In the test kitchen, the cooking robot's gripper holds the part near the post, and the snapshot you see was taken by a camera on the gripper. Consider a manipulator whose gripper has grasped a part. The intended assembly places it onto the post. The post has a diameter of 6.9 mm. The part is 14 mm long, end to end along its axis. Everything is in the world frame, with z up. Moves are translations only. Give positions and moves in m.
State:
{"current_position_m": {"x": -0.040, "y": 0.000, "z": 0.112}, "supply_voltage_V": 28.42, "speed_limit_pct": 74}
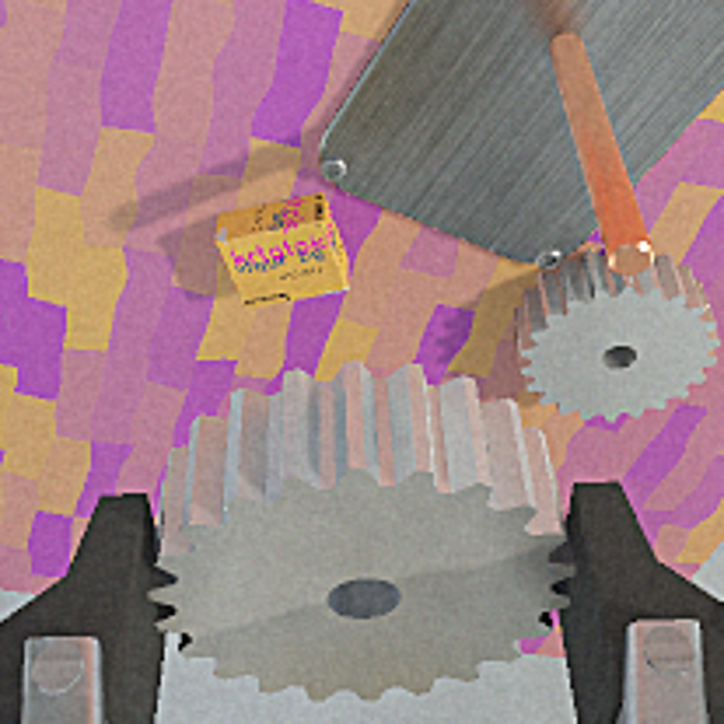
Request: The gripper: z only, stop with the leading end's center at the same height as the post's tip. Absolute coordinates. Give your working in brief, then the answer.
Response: Now at {"x": -0.040, "y": 0.000, "z": 0.112}
Move by {"x": 0.000, "y": 0.000, "z": -0.041}
x: -0.040 + 0.000 = -0.040
y: 0.000 + 0.000 = 0.000
z: 0.112 - 0.041 = 0.071
So: {"x": -0.040, "y": 0.000, "z": 0.071}
